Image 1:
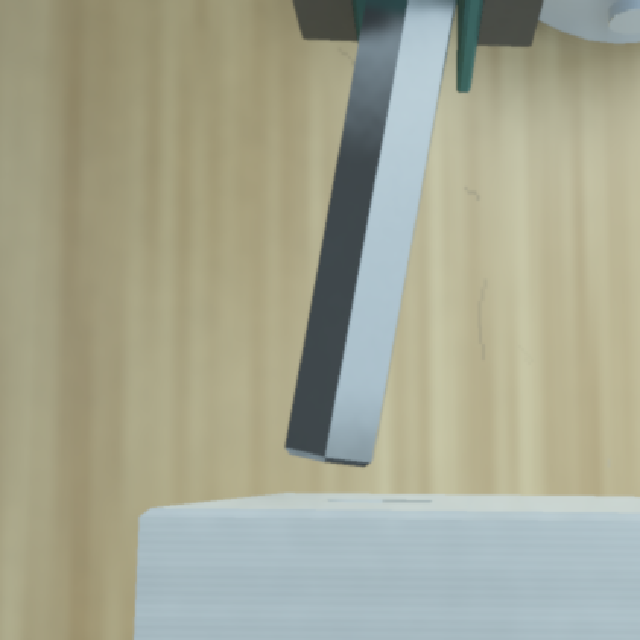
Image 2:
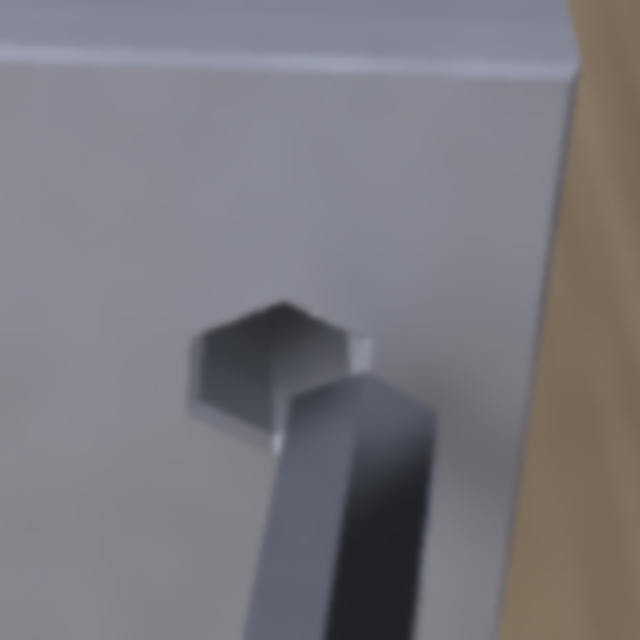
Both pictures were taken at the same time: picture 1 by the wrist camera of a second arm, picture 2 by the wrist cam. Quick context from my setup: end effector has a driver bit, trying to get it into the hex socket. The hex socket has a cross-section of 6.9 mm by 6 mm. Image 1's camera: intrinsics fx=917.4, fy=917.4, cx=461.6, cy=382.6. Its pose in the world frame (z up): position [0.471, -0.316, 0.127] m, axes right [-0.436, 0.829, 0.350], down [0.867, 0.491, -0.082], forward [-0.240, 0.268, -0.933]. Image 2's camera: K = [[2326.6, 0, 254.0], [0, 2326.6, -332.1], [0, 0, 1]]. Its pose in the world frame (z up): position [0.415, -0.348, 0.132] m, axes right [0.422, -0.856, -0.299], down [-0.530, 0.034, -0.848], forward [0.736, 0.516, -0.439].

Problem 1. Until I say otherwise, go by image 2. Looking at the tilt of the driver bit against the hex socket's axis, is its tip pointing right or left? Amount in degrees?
right, 9°
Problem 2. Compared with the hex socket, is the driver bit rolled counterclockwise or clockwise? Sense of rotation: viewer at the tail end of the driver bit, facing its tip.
counterclockwise
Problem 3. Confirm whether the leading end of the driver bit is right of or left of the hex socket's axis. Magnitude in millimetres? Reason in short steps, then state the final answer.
Tip at (364, 432), hex socket at (278, 378)
Gap along the axis ≈ 2.6 mm
Pushed straight in, it lands at (360, 380)
Its miss has a component of 81.4 px right
Scale that way ≈ 26.01 px/mm
Offset = 81.4 / 26.01 = 3.1 mm
Answer: right, 3.1 mm
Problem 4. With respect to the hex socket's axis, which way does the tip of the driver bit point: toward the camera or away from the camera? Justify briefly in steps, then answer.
If it were straight, the driver bit would be seen about 46° from end-on
It's seen about 41° from end-on
Its tail end leans 46 - 41 = 5° toward the camera, so its tip points away from the camera
Answer: away
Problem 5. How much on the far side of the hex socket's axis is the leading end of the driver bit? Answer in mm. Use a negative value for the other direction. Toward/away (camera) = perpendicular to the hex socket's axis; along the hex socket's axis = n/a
+0.3
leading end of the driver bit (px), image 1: (329, 459)
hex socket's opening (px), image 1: (377, 500)
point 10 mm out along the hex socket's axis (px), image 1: (380, 346)
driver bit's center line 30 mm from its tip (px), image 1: (412, 4)
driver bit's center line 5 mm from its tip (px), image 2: (349, 527)
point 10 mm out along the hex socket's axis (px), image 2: (285, 590)
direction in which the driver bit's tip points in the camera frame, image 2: [0.15, -0.38, 0.91]
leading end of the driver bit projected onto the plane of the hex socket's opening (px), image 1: (328, 500)
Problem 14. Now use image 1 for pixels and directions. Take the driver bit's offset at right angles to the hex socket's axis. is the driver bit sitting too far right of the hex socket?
no
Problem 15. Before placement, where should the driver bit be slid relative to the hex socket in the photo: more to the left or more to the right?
It should be slid more to the right.
